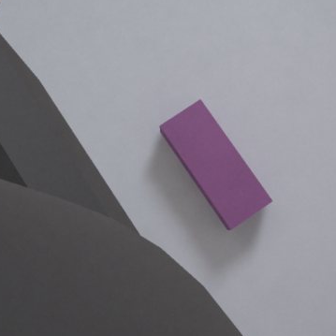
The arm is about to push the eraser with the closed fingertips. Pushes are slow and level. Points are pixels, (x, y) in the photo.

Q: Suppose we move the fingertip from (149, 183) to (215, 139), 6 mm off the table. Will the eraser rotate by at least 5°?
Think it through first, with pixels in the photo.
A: In the photo, it goes mostly right.
The center of mass is at (214, 165).
The push's line passes above the center of mass.
Pushing right, above the center of mass, turns it clockwise.
Answer: Yes.
